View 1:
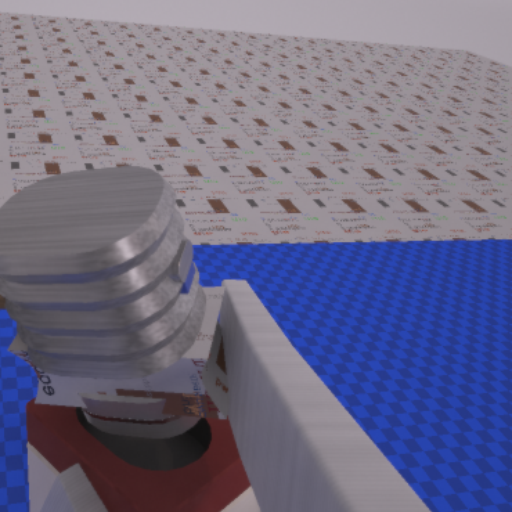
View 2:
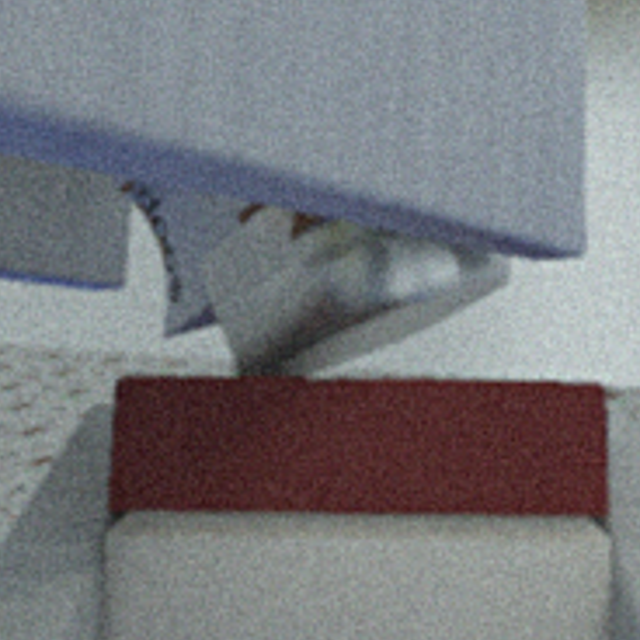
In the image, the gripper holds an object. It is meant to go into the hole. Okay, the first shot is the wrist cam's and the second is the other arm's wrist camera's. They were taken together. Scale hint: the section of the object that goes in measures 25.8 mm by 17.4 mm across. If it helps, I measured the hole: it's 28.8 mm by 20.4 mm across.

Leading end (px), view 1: (146, 398)
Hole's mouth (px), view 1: (141, 418)
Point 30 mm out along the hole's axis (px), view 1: (144, 275)
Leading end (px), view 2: (376, 336)
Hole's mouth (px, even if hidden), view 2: (360, 390)
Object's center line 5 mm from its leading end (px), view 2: (353, 272)
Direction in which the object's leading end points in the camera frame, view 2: [0.35, 0.90, -0.25]
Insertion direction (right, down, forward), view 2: [-0.01, 0.97, -0.24]
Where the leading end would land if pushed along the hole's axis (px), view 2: (375, 390)
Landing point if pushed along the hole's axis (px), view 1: (146, 416)

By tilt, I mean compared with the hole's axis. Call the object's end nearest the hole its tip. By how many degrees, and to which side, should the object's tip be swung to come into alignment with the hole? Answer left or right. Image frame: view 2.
21 degrees, left

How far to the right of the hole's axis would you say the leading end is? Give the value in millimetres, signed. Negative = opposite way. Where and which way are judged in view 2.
1.1

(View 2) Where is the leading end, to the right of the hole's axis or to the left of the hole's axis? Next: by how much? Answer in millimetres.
Right, 1.1 mm

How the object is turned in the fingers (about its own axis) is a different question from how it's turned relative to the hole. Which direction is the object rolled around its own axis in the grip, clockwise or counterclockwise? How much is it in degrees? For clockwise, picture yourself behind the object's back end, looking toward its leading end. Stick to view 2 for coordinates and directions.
Clockwise, 19°

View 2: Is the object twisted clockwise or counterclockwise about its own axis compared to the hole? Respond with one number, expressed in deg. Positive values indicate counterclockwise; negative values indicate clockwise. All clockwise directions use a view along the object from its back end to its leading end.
28

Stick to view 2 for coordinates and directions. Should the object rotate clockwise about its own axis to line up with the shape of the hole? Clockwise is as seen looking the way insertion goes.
Yes

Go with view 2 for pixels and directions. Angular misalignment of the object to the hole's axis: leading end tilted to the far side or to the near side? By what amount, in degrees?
Near side, 2°

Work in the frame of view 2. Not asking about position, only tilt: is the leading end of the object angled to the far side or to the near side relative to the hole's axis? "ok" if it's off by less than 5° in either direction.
ok

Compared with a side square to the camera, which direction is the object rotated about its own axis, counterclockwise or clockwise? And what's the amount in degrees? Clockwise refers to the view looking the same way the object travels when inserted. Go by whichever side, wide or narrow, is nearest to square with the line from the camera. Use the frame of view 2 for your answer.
Counterclockwise, 31°
